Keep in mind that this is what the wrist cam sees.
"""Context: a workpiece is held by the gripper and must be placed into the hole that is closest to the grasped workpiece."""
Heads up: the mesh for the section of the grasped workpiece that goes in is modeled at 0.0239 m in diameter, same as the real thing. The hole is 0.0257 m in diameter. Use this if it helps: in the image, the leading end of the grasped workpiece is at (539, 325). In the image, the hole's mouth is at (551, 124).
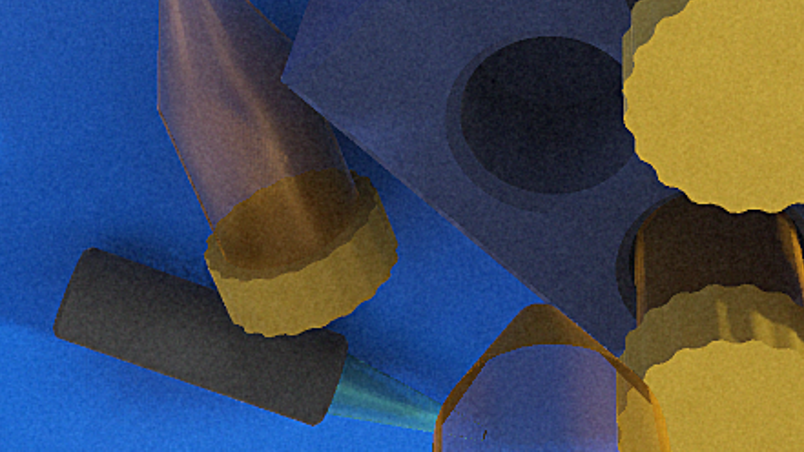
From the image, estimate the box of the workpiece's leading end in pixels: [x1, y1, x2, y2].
[513, 303, 565, 348]
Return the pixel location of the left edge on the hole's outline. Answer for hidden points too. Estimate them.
(458, 118)
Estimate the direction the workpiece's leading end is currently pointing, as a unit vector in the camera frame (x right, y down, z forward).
[0.00, -0.33, 0.94]
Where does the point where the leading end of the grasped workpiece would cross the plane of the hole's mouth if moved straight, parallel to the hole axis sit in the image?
(550, 122)
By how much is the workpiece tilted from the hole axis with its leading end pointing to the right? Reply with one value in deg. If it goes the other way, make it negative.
-5
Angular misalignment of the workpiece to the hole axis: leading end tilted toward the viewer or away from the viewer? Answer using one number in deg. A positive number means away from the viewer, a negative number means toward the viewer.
6
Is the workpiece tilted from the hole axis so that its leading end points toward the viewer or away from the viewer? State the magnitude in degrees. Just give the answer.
away, 6°
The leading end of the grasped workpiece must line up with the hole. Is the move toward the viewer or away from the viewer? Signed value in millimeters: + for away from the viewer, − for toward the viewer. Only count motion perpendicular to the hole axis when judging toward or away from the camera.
0.3
